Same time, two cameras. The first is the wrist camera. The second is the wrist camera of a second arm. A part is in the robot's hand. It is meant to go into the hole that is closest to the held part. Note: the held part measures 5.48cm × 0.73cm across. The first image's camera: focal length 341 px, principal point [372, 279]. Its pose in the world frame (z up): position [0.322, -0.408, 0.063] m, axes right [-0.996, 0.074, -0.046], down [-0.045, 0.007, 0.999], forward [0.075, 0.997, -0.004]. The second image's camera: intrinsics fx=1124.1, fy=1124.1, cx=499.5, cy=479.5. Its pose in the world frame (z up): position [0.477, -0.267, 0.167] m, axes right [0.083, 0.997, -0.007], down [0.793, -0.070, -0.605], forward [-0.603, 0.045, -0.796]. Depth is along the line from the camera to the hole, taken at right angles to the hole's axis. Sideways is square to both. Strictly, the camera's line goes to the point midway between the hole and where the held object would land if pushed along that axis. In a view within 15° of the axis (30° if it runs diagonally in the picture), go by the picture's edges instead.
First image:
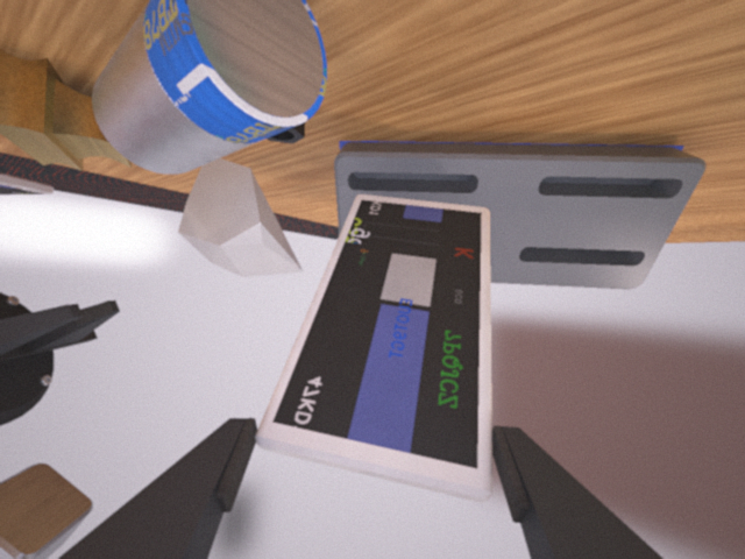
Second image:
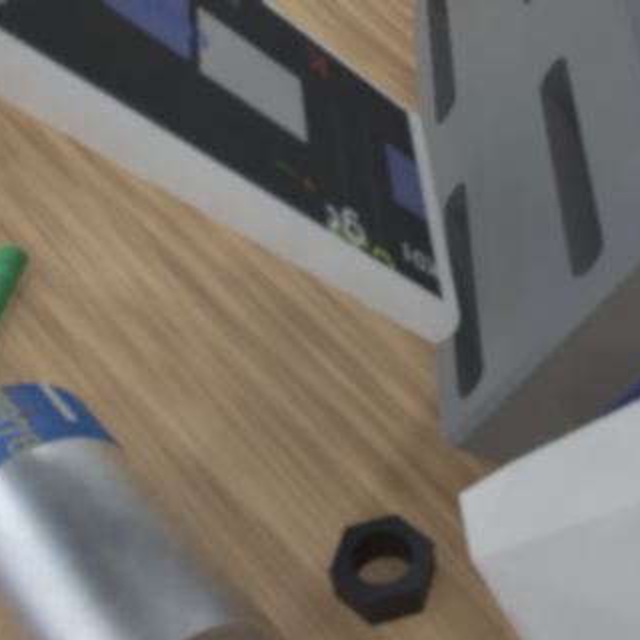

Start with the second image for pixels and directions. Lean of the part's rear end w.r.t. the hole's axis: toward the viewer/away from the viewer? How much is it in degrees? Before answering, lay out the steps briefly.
If it were straight, the part would be seen about 68° from end-on
It's seen about 54° from end-on
Its rear end leans 68 - 54 = 14° toward the viewer, so its tip points away from the viewer
=> Toward, 14°

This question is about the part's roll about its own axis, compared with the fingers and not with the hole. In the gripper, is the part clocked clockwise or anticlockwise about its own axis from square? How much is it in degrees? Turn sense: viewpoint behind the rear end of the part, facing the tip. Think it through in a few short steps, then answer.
Across its tip, its midline runs from [420, 232] to [438, 218]
Square in the fingers, that would run from [420, 232] to [438, 219]
So it's rolled about 2° anticlockwise
=> Anticlockwise, 2°

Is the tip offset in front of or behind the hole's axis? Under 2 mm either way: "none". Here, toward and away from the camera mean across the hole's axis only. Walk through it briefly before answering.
The second image: tip at [429, 225], hole at [461, 283]
The first image: tip at [420, 206], hole at [412, 182]
Let g be the gap along the axis, d the offset away from the second image's camera, and s the offset downward in the second image
s ≈ -7.1 mm
In the second image it looks 9.7 mm out along the axis: 0.91 g + 0.41 d + 0.01 s = 9.7
In the first image it looks 3.3 mm across the axis (right is positive): 0.86 d - 0.51 s = 3.3
Solving: g = 10.9 mm, d = -0.4 mm
=> none

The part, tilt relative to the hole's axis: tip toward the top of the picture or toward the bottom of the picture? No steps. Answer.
Down

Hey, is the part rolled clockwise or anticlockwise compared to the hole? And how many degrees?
Clockwise, 1°
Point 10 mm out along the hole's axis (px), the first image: [412, 191]
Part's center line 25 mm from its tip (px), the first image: [412, 247]
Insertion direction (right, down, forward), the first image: [0.09, -0.57, 0.81]
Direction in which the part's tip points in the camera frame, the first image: [0.21, -0.74, 0.64]
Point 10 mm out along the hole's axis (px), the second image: [416, 262]
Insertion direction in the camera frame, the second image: [0.82, 0.29, 0.50]
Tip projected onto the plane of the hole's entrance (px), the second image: [477, 249]
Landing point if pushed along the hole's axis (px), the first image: [419, 196]

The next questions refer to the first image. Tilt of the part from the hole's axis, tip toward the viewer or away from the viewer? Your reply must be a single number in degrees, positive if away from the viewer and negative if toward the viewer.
-13

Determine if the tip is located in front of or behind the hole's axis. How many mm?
Behind, 6.3 mm

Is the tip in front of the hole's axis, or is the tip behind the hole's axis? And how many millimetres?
Behind, 6.3 mm
